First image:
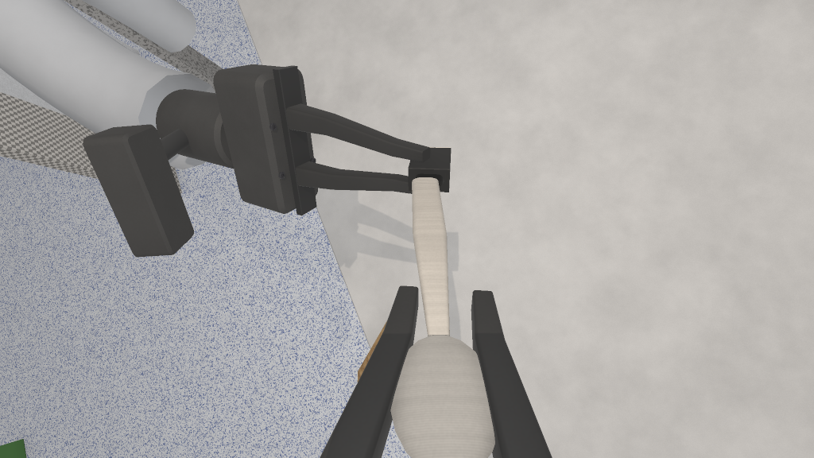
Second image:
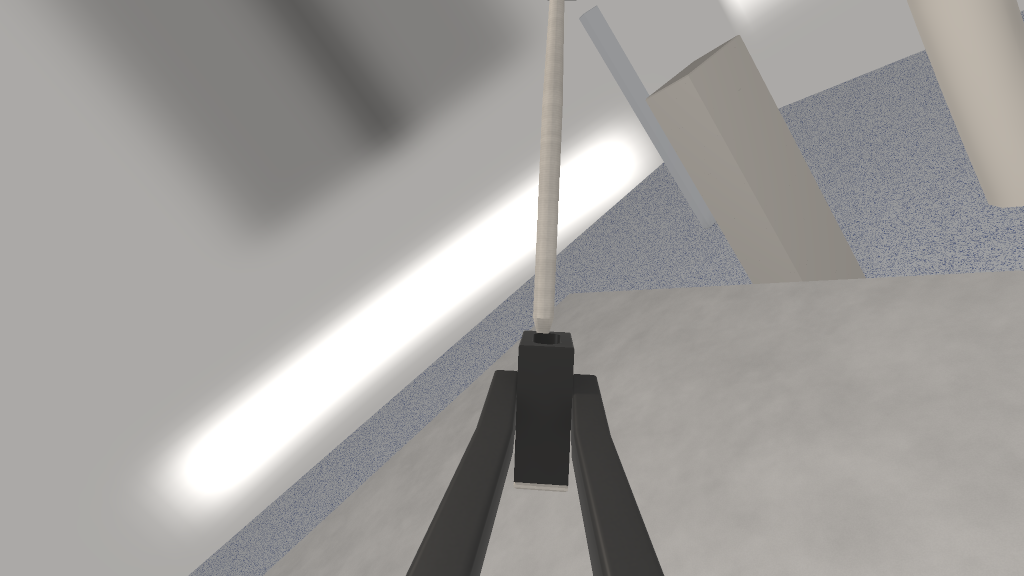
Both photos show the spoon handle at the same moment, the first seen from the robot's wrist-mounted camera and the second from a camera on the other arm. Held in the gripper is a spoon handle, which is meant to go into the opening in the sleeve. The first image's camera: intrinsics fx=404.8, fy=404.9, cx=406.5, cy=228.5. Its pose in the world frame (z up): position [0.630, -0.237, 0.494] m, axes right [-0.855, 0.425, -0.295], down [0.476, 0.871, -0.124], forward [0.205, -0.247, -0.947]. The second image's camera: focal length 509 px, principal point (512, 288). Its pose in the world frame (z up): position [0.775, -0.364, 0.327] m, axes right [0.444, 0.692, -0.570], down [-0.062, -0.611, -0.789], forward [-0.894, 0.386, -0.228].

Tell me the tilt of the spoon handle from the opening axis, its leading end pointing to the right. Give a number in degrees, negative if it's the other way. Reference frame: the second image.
0

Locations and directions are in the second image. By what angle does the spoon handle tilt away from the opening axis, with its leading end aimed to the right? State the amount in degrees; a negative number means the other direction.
0

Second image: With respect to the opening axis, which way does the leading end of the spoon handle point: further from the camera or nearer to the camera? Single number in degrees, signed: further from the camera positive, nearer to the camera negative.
-6

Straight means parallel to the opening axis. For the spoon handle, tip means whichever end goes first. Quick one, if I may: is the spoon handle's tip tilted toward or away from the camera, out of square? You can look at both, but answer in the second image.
Toward

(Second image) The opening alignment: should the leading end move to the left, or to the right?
Right

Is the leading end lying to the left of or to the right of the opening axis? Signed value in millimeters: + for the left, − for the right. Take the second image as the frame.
1.1

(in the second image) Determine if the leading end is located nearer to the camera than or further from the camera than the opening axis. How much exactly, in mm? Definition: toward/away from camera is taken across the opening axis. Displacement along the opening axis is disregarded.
Nearer, 2.1 mm

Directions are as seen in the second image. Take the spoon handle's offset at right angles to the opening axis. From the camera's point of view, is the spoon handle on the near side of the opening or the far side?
The near side.

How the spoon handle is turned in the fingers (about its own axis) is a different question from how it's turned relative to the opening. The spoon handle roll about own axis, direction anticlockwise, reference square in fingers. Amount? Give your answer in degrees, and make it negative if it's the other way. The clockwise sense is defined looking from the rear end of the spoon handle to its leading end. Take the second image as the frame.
0
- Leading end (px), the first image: (424, 179)
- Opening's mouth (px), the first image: (428, 180)
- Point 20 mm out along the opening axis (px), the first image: (426, 195)
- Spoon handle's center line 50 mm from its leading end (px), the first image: (428, 224)
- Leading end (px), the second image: (542, 332)
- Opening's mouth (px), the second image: (546, 338)
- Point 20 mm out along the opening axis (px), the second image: (549, 265)
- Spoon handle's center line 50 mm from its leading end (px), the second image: (550, 148)
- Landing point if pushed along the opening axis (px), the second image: (542, 339)
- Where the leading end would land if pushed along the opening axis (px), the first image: (425, 178)
